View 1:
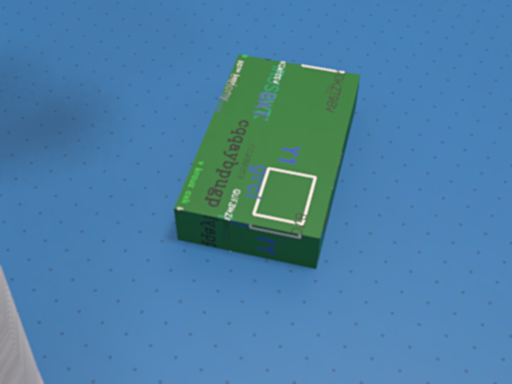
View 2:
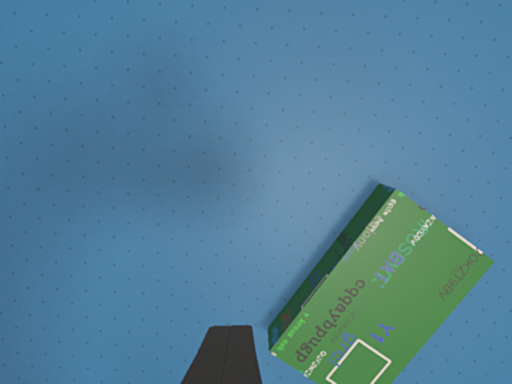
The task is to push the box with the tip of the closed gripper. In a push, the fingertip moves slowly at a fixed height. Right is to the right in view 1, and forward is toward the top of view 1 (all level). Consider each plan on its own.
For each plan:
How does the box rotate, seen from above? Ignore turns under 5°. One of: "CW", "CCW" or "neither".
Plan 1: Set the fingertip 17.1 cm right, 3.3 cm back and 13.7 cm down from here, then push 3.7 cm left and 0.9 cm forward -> neither
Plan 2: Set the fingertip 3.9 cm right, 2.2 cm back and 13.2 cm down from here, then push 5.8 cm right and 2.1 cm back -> CCW
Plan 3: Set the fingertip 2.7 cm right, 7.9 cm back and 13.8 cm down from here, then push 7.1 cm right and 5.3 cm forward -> CCW
